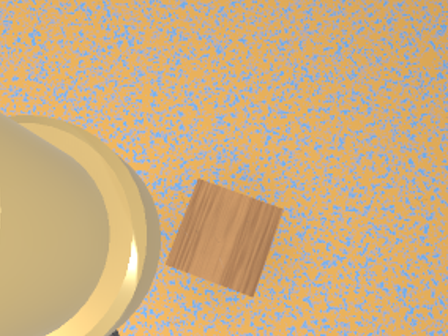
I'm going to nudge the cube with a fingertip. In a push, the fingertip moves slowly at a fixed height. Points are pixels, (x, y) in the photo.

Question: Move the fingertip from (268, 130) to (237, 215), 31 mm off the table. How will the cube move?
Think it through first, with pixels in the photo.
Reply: In the photo, it goes mostly down.
The center of mass is at (225, 238).
The push's line passes through the center of mass.
Pushing down, through the center of mass, slides it with almost no turn.
Answer: It slides along with almost no turn.
